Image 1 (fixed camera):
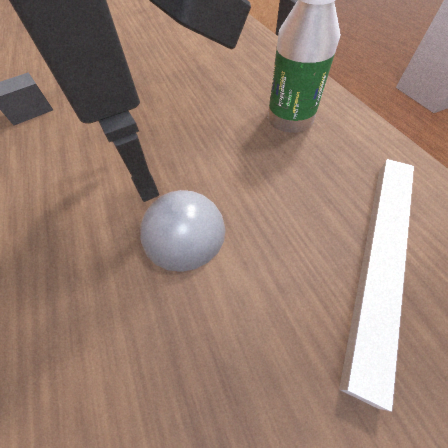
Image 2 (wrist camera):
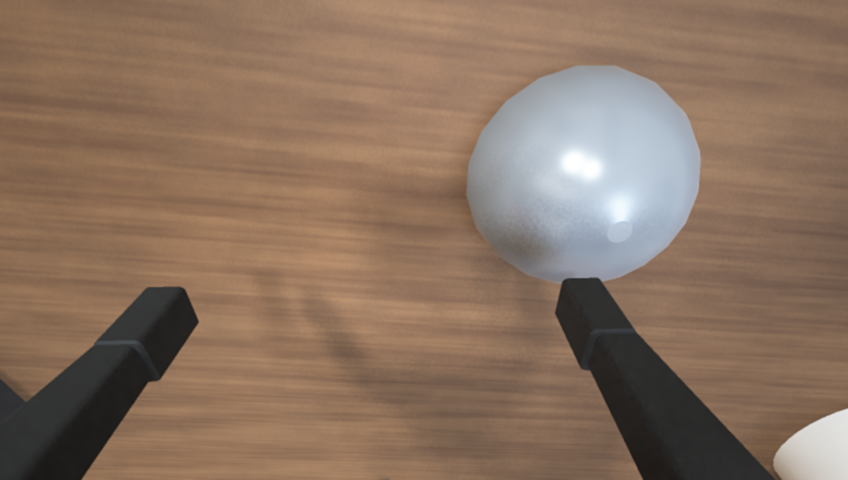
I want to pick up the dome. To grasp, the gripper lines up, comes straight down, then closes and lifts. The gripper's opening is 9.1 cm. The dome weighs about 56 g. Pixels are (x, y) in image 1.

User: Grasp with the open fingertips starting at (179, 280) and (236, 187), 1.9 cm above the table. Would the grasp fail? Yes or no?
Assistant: Yes
